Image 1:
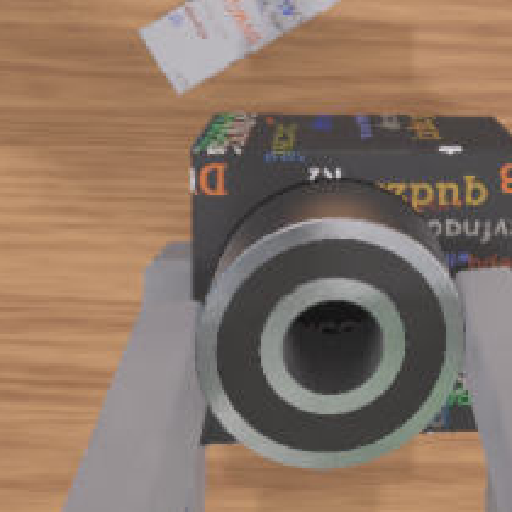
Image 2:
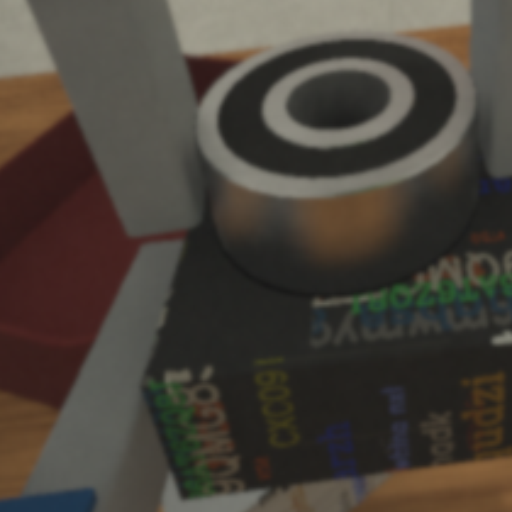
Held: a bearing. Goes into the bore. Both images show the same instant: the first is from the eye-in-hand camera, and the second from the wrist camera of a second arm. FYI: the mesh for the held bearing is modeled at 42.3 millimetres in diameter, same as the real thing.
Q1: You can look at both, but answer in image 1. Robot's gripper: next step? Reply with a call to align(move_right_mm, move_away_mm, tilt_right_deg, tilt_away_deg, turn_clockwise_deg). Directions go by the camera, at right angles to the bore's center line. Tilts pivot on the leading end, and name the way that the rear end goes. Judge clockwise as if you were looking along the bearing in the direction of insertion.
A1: align(-0.2, -0.1, 0, 0, 0)
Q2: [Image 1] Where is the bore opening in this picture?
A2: (332, 290)
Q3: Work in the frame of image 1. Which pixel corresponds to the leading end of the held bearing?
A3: (333, 293)
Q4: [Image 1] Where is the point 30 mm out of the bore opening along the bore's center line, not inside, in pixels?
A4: (332, 395)
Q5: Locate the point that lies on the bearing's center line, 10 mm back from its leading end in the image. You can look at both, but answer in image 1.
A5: (333, 322)
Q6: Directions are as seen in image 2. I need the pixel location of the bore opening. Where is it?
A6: (349, 189)
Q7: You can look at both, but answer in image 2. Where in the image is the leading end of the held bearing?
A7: (349, 186)
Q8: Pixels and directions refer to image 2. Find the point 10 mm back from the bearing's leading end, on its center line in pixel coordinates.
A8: (343, 137)
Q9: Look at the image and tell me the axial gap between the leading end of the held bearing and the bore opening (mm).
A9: 0.8 mm
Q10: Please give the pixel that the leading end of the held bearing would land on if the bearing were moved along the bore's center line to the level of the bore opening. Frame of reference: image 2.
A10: (350, 190)
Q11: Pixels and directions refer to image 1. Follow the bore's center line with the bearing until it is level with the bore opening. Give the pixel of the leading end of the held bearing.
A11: (333, 290)
